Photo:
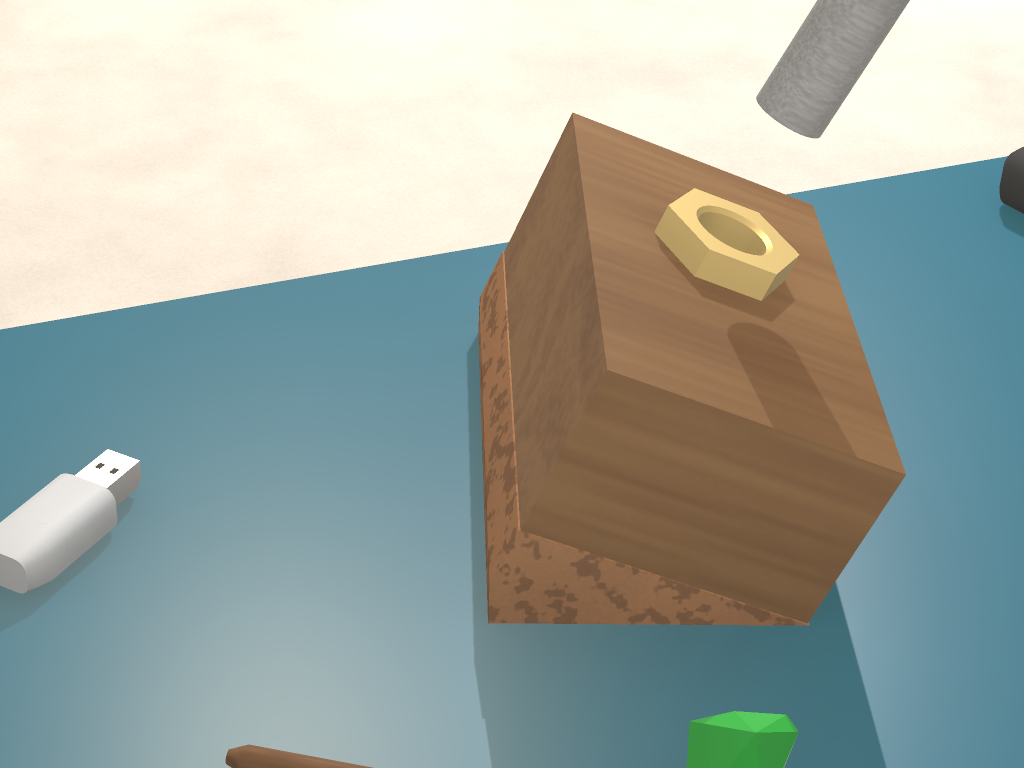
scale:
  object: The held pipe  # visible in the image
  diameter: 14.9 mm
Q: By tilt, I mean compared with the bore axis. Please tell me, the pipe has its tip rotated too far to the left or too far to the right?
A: Too far to the left.

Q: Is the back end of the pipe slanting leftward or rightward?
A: It slants rightward.

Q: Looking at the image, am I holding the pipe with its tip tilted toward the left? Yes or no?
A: Yes

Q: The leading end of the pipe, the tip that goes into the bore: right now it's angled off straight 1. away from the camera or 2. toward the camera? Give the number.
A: 2

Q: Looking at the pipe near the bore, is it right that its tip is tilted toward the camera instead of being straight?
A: Yes

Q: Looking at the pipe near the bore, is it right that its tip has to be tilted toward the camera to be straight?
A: No

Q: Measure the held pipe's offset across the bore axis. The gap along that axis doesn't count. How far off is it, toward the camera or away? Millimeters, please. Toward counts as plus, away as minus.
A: -5 mm

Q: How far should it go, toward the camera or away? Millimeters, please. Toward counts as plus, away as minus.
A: +5 mm

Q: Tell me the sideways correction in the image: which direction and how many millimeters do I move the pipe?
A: Right, 2 mm
